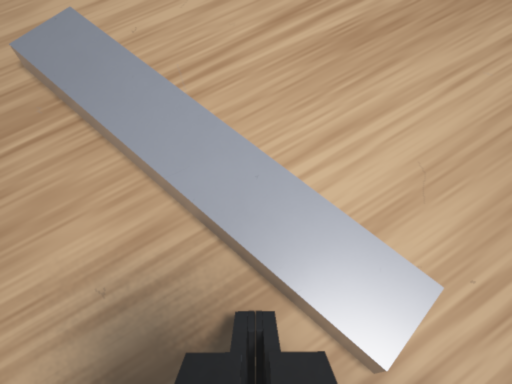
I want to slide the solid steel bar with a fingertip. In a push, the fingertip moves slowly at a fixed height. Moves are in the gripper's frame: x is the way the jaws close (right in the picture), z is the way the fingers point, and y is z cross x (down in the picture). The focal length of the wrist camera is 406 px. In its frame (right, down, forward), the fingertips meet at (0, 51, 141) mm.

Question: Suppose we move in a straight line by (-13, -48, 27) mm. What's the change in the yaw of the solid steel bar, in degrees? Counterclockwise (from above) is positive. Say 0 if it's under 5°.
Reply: 12

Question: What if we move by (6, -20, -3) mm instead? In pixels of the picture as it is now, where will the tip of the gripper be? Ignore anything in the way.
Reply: (272, 285)

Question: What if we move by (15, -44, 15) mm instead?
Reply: (293, 210)

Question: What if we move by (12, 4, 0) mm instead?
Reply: (288, 351)

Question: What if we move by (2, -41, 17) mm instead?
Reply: (259, 216)

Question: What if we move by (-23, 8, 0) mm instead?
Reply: (190, 364)
